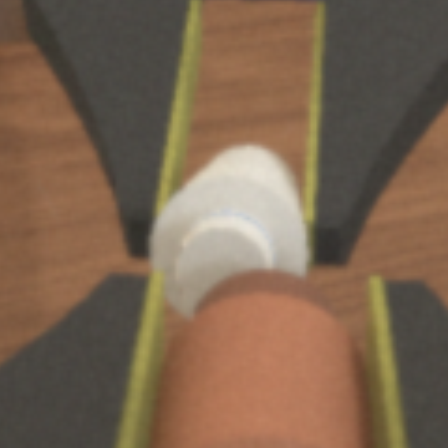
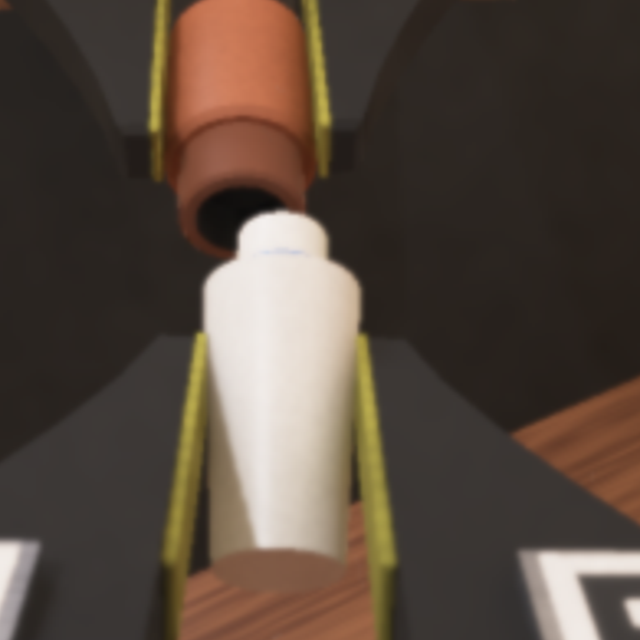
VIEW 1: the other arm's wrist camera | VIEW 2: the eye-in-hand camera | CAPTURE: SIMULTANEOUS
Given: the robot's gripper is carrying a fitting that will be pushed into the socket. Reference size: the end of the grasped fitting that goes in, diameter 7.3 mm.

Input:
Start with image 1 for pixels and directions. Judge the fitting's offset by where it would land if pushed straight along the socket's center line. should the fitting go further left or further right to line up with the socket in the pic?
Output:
further right
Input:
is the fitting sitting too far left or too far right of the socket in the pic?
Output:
too far left
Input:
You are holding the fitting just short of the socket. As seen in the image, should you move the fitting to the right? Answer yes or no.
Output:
Yes
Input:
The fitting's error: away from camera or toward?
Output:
Toward the camera.
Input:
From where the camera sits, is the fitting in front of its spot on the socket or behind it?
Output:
in front
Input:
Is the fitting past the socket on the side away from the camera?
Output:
No
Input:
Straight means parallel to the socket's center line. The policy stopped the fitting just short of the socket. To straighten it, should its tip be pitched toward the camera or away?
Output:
Its tip should be pitched away from the camera.
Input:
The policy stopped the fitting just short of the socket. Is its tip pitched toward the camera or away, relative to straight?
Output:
Its tip is pitched toward the camera.
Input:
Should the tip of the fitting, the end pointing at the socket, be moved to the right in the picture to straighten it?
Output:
Yes
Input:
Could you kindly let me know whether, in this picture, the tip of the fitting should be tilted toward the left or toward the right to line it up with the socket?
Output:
The tip should be tilted toward the right.
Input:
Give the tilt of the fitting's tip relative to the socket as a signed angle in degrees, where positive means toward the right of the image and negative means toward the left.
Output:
-3°
